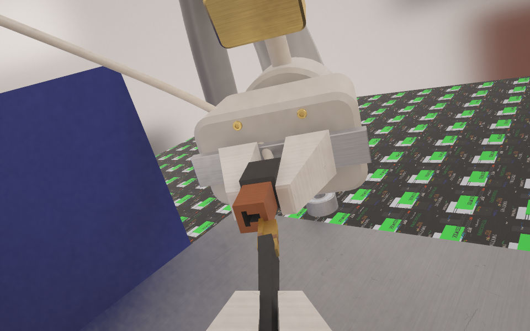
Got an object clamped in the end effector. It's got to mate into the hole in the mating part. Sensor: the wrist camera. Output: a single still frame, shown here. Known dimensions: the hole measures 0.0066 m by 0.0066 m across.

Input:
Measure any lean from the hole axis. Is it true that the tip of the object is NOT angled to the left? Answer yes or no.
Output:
no
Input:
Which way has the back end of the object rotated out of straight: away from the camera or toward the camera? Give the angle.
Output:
Toward the camera, 5.4°
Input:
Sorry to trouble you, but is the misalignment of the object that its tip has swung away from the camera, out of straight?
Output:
Yes
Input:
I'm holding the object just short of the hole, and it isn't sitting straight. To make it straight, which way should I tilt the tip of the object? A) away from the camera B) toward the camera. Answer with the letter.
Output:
B
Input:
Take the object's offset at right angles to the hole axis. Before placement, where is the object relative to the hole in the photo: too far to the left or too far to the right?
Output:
It's too far to the right.
